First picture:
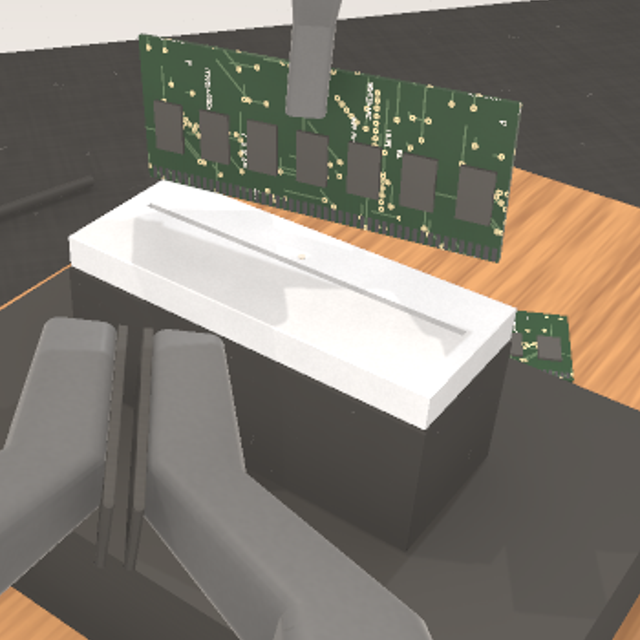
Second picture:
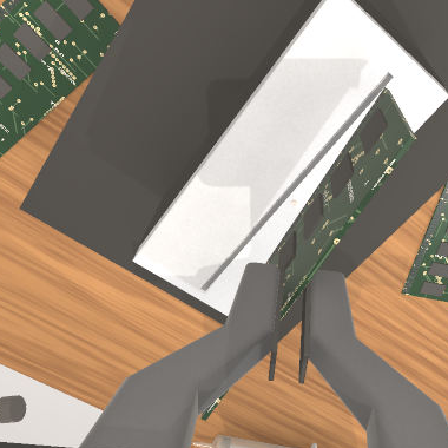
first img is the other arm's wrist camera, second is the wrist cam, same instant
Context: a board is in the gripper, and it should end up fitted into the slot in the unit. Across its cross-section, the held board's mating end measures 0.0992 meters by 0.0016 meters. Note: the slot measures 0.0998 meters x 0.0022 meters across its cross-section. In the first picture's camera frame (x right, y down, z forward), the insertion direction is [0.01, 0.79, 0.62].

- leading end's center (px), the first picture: (311, 215)
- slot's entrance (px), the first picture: (293, 263)
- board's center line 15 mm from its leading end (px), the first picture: (312, 163)
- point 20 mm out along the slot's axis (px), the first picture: (297, 197)
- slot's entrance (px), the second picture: (284, 196)
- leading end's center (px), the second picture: (292, 227)
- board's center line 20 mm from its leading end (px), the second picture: (291, 260)
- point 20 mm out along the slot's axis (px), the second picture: (281, 226)
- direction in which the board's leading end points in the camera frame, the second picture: [-0.03, -0.56, 0.83]
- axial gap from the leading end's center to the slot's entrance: 12.8 mm
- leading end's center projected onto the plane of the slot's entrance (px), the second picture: (293, 207)
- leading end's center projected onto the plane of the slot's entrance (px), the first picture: (308, 257)
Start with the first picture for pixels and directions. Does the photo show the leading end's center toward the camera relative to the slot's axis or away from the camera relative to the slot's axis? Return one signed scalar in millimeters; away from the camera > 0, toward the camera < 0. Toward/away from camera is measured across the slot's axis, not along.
3.4
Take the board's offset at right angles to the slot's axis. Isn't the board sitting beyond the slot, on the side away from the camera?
Yes
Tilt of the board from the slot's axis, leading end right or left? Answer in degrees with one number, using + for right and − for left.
3
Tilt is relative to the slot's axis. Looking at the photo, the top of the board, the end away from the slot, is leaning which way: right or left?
left
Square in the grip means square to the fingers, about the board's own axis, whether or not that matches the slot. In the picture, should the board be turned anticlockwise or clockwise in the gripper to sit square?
anticlockwise
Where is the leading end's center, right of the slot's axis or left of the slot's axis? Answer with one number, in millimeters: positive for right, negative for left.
3.9
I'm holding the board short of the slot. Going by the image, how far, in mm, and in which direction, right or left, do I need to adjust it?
3.9 mm, left
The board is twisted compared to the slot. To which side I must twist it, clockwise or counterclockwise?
Clockwise
